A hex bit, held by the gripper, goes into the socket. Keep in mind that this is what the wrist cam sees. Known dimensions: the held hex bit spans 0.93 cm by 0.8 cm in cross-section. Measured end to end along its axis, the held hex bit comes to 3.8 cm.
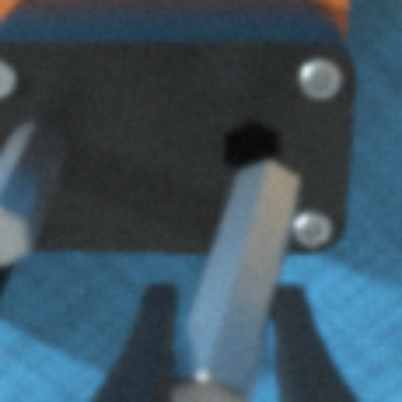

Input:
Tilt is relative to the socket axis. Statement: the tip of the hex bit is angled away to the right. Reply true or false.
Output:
true

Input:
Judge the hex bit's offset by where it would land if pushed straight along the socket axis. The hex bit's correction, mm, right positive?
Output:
-2.0 mm

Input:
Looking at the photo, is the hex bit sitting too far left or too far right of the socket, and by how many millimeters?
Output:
Too far right, 2.0 mm

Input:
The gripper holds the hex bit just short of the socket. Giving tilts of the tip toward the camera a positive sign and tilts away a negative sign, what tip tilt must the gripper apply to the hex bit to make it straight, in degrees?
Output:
-7°

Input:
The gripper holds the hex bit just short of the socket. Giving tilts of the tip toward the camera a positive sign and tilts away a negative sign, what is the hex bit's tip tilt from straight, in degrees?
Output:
+7°

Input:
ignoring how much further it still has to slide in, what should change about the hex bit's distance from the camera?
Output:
make it farther
